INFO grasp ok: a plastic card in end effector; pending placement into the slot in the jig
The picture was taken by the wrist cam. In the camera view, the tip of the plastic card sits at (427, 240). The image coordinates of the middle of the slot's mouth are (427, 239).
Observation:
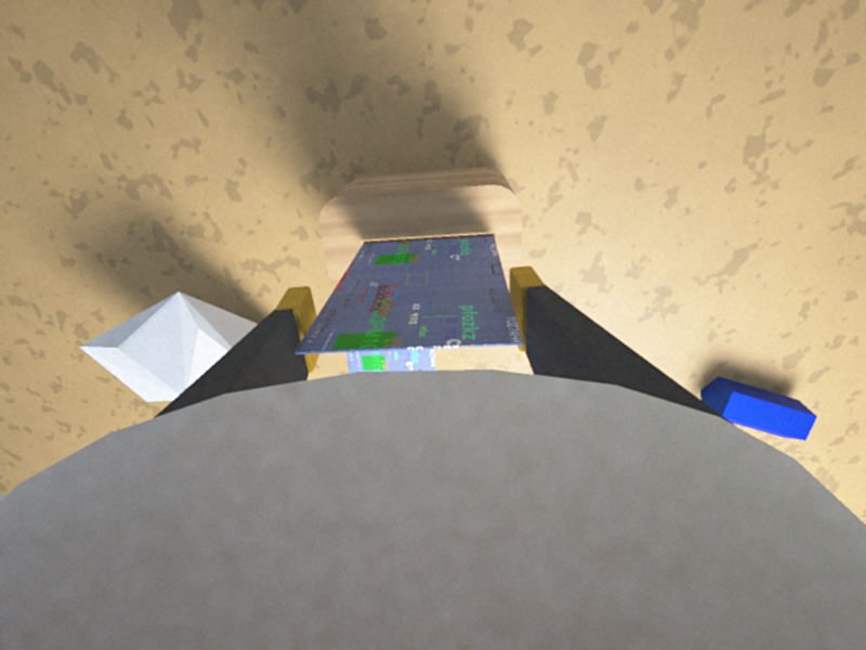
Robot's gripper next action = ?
It's lined up and straight, so guide it straight in.
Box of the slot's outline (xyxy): [364, 233, 491, 244]
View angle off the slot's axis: 17°
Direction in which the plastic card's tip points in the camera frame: [0.05, -0.47, 0.88]
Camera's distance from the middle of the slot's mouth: 18.3 cm
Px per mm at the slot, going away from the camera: 2.4
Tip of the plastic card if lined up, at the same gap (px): (427, 240)
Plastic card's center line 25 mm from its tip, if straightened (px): (423, 261)
